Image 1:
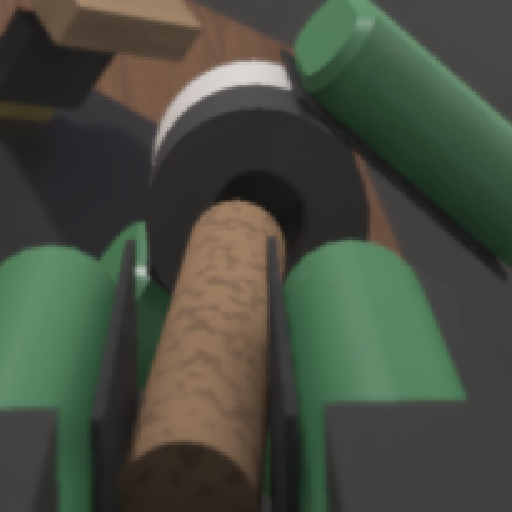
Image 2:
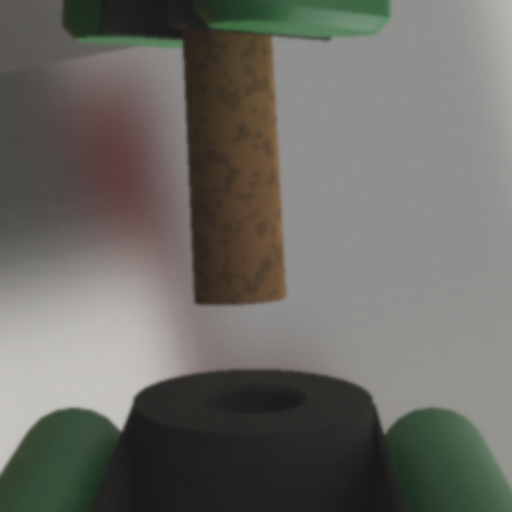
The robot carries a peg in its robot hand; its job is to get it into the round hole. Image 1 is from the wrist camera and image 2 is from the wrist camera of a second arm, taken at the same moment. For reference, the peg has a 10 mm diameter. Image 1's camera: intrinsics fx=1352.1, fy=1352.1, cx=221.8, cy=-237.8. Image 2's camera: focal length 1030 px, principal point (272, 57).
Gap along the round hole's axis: 9.8 mm
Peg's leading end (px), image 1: (236, 249)
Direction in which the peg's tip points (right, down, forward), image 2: [0.05, 0.99, -0.12]
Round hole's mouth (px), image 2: (253, 397)
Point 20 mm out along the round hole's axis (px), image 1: (263, 289)
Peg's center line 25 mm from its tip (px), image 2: (228, 68)
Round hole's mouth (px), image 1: (257, 220)

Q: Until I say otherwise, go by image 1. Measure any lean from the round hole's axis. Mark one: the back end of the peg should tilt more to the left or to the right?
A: right

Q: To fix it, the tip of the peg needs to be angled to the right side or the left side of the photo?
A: It needs to be angled to the left side.
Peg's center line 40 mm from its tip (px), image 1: (200, 439)
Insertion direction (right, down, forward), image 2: [0.00, 1.00, -0.06]
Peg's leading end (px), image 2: (240, 299)

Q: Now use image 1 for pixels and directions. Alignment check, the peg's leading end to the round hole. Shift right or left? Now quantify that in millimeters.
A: Right, 2.4 mm

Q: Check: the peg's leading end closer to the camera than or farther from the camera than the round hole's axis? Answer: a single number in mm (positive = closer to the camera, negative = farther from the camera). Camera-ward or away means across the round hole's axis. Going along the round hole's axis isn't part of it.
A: 0.4

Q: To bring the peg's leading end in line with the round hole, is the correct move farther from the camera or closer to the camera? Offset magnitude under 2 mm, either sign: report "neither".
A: neither
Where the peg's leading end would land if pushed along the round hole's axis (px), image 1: (235, 218)
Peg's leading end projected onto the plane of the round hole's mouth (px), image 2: (240, 392)
